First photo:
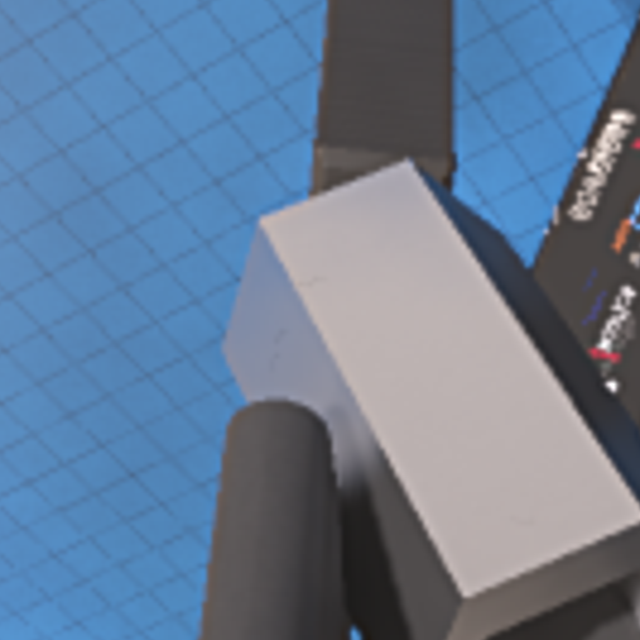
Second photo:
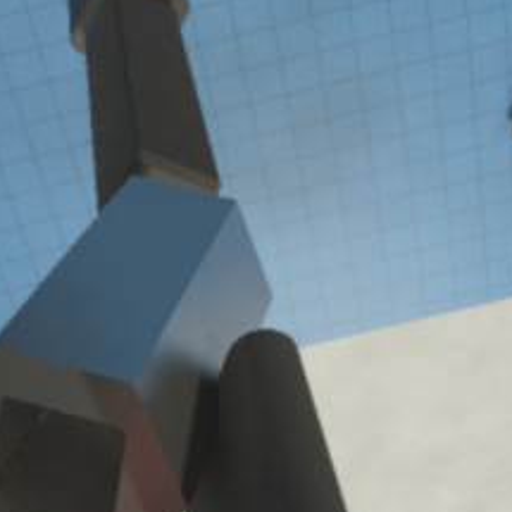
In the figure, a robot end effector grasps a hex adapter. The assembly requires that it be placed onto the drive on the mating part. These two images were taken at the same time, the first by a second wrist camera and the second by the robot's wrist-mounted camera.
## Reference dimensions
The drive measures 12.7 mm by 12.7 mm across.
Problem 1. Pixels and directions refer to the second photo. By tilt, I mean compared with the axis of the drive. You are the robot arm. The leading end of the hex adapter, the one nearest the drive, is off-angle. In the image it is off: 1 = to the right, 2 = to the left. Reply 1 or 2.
1
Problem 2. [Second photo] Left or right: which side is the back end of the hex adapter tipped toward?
Left
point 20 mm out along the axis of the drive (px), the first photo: (371, 361)
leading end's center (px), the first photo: (363, 289)
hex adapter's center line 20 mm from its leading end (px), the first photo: (451, 439)
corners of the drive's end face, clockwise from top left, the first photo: (323, 164), (444, 178), (429, 274), (314, 262)
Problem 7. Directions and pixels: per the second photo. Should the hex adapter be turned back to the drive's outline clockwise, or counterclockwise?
clockwise
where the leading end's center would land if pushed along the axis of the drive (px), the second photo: (162, 219)
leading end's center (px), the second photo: (171, 270)
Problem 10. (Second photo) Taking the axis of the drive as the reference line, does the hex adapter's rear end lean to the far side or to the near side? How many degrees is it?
near side, 11.4°
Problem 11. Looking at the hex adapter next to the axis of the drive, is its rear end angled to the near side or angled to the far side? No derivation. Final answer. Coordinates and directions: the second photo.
near side
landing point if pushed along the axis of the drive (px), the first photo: (368, 207)
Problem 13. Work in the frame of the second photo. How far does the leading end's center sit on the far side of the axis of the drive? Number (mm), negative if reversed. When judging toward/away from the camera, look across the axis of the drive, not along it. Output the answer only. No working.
+1.7
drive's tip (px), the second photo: (160, 209)
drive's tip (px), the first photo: (378, 221)
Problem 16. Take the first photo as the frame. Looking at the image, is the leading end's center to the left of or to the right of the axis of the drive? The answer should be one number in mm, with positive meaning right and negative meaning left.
-0.9
